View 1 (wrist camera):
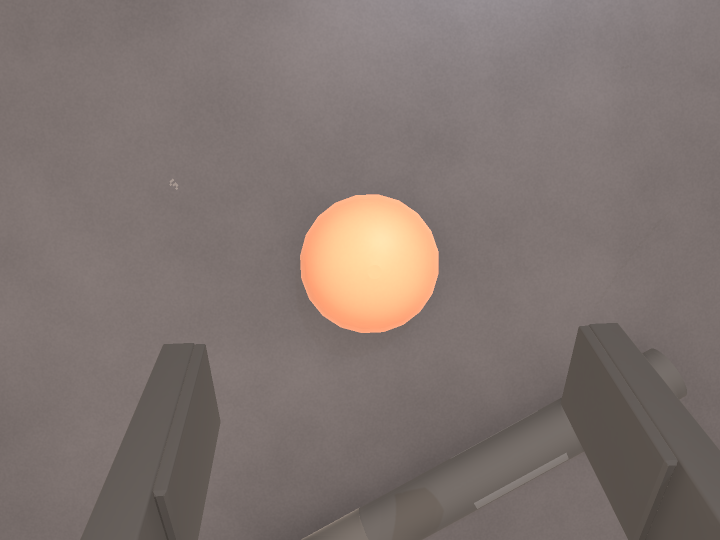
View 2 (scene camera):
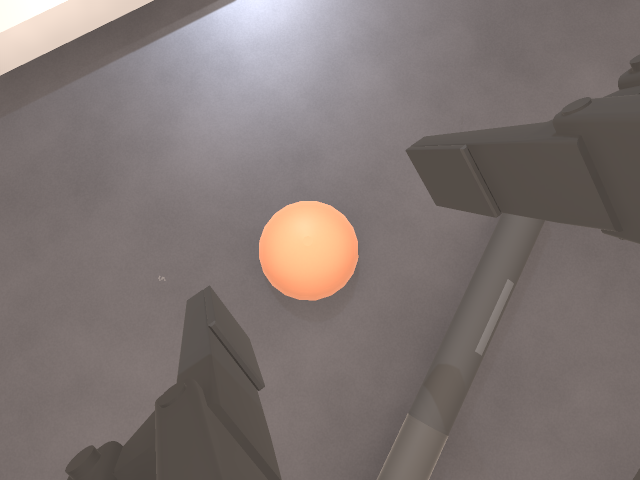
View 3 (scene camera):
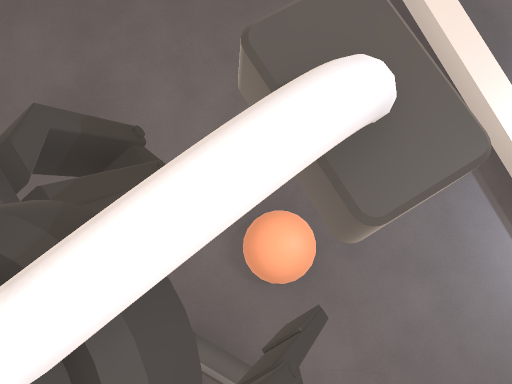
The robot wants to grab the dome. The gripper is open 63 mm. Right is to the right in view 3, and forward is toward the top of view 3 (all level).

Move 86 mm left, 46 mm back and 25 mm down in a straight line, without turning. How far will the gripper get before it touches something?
All the way
